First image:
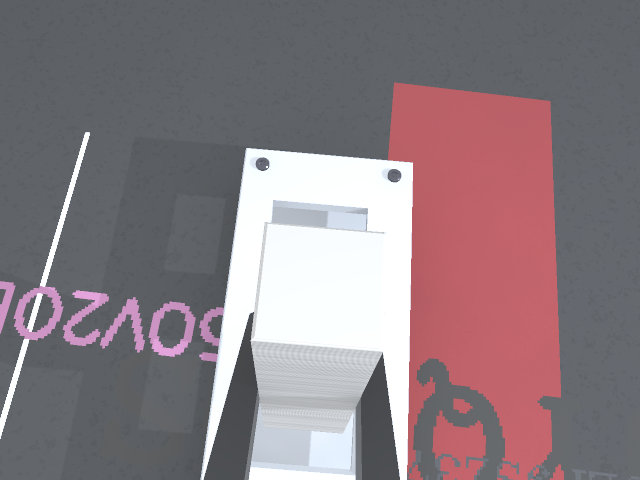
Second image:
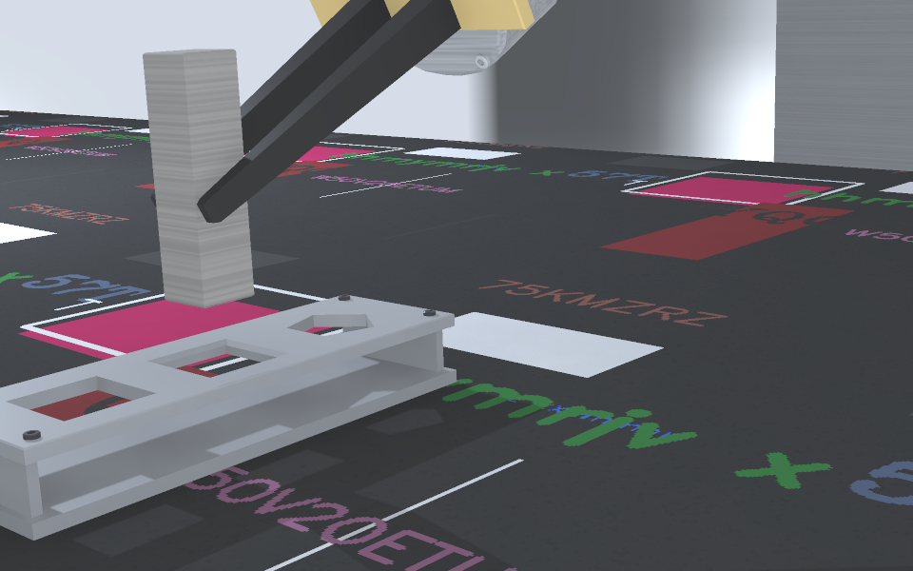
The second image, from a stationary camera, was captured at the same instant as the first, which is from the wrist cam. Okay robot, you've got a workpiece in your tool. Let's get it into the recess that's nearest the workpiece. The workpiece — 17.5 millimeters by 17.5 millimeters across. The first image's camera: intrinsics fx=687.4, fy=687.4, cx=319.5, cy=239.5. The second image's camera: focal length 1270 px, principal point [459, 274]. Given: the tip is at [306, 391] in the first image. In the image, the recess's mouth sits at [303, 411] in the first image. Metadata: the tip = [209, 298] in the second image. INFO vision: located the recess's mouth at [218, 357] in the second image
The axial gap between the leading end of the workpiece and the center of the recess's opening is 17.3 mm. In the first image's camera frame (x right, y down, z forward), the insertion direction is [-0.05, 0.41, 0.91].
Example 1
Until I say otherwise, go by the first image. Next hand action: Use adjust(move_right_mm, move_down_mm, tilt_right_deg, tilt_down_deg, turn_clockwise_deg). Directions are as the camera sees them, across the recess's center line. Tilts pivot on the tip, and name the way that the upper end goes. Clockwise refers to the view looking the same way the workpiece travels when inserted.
adjust(-0.2, 1.3, 0, 0, 0)

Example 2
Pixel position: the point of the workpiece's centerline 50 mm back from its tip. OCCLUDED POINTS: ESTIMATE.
[316, 323]

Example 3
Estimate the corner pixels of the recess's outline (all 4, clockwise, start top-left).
[258, 356], [357, 365], [351, 469], [246, 460]

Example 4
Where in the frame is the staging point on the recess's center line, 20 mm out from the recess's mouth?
[306, 394]

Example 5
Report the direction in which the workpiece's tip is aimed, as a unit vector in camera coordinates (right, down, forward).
[-0.05, 0.42, 0.91]

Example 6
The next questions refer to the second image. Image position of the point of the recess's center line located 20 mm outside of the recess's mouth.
[213, 288]

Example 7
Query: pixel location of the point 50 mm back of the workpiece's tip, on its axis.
[194, 118]

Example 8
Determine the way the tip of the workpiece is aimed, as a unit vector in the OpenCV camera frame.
[0.04, 0.98, 0.22]

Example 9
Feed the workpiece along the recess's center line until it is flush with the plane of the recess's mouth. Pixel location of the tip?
[214, 358]

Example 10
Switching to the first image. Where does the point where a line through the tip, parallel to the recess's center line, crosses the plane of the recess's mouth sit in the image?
[304, 405]

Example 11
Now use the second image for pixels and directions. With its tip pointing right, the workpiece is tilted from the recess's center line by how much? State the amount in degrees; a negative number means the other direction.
0

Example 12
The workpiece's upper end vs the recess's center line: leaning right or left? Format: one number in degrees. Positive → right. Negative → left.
0
